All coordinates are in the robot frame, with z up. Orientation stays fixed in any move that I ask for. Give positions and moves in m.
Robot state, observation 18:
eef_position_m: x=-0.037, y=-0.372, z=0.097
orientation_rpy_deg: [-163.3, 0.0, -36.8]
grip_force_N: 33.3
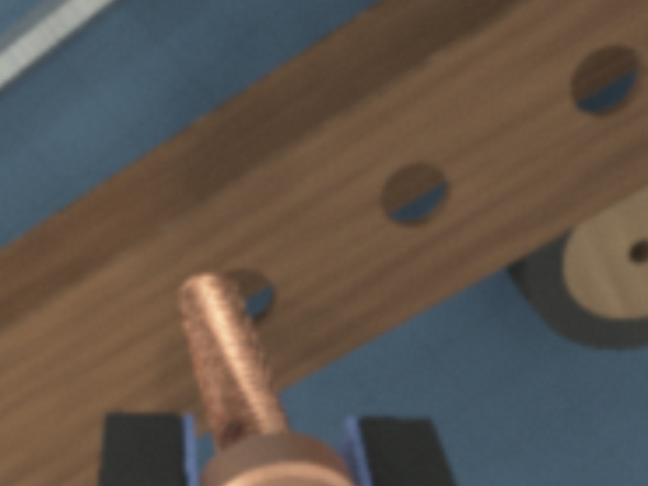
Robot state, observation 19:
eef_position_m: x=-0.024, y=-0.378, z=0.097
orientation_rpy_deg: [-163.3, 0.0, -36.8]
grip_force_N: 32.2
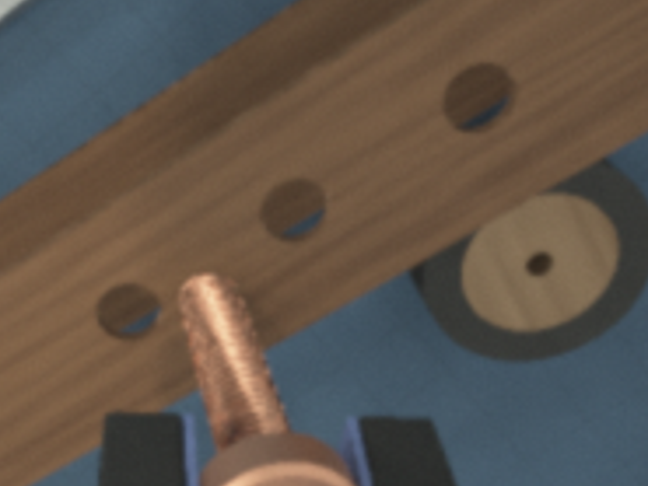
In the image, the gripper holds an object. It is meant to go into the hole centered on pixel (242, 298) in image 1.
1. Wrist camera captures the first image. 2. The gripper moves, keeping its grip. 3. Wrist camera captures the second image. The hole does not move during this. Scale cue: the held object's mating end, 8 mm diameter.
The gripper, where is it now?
x=-0.024, y=-0.378, z=0.097

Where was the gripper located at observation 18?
x=-0.037, y=-0.372, z=0.097

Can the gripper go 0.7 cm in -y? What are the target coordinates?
x=-0.024, y=-0.385, z=0.097

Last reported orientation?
[-163.3, 0.0, -36.8]
